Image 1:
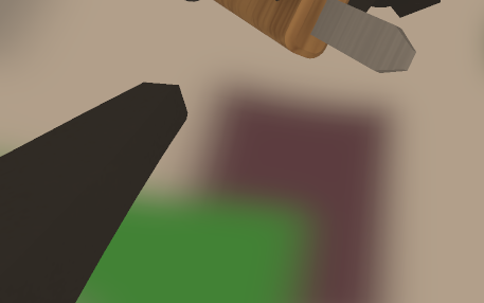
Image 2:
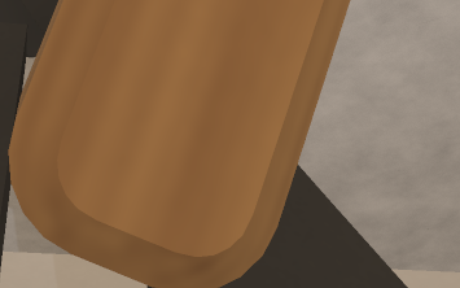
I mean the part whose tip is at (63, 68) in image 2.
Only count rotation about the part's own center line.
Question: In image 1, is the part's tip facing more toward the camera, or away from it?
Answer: Toward
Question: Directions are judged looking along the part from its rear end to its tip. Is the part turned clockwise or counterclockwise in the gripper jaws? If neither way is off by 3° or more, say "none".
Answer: Clockwise
